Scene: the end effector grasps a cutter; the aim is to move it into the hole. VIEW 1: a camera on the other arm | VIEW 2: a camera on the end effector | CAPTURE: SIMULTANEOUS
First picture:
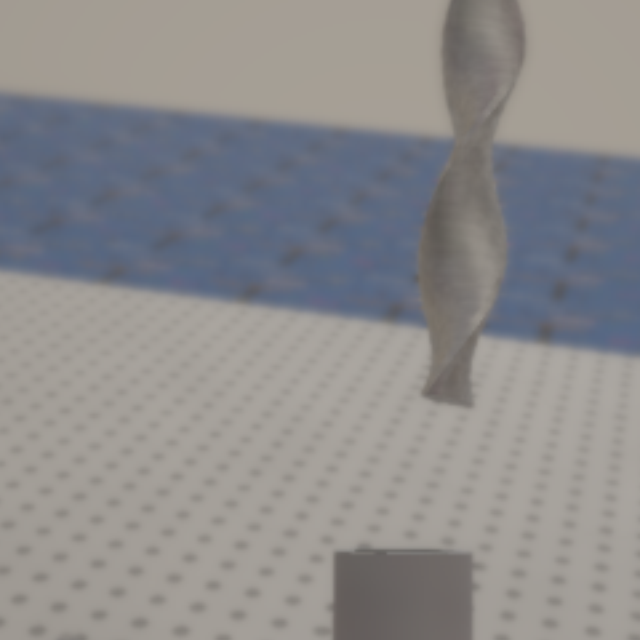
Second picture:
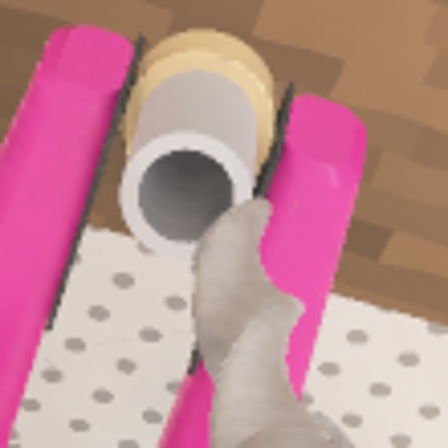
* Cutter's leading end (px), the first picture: (447, 400)
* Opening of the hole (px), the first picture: (403, 551)
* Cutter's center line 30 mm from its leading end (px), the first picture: (486, 23)
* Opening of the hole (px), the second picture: (186, 196)
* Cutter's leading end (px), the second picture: (231, 234)
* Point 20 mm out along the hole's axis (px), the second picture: (168, 304)
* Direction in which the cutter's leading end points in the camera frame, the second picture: [-0.09, -0.13, 0.99]
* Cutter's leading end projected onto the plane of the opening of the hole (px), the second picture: (236, 182)
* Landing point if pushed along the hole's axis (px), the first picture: (448, 550)
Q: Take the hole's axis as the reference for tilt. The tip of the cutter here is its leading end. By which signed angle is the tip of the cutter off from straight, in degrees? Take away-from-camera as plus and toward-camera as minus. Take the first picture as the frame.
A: -1.9°
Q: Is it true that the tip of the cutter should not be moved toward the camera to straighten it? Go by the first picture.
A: Yes
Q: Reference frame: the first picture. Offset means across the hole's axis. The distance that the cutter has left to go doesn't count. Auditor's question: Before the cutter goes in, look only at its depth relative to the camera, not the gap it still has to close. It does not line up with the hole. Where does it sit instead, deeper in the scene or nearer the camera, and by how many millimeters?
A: Deeper in the scene, 2.2 mm
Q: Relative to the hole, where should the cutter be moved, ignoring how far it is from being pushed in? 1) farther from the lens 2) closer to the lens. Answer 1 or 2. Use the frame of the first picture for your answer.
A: 2
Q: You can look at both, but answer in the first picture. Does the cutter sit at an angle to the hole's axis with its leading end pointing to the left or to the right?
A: Left
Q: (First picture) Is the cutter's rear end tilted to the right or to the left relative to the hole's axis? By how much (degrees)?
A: Right, 5.9°
